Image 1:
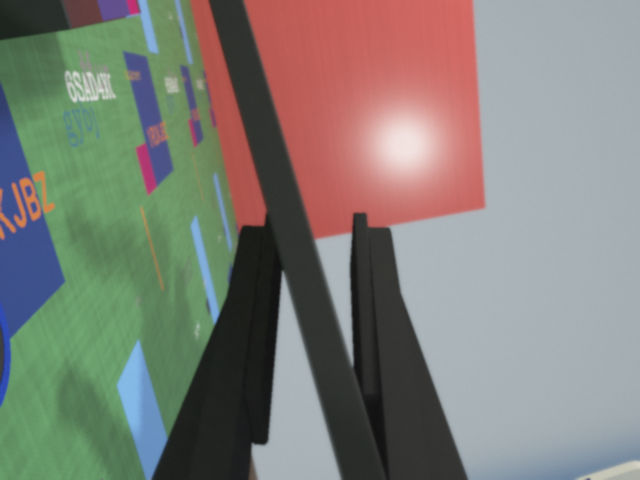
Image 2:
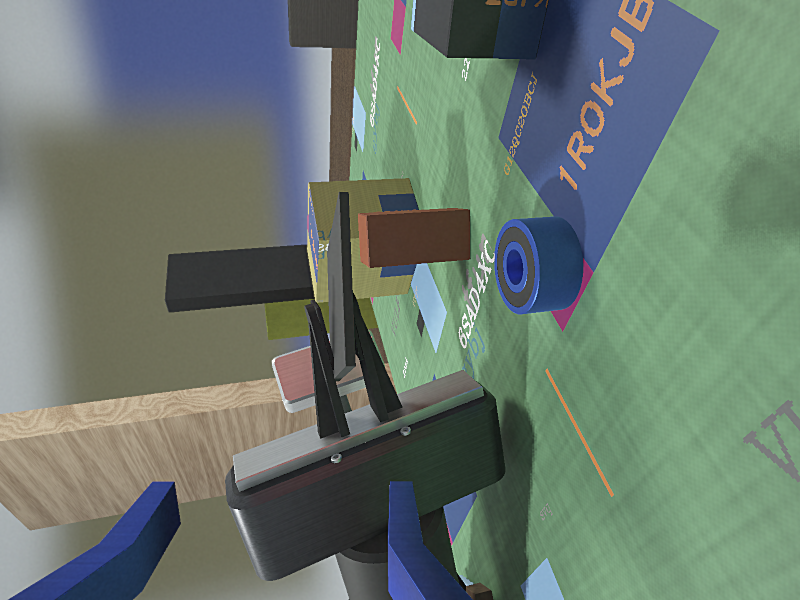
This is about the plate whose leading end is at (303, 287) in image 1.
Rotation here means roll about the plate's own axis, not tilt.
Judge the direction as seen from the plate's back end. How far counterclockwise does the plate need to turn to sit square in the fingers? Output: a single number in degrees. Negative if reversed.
-17
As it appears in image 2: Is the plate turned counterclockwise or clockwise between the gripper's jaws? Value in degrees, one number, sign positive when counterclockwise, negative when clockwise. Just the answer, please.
-17
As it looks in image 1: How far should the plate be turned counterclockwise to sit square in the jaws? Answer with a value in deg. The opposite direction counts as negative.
-17
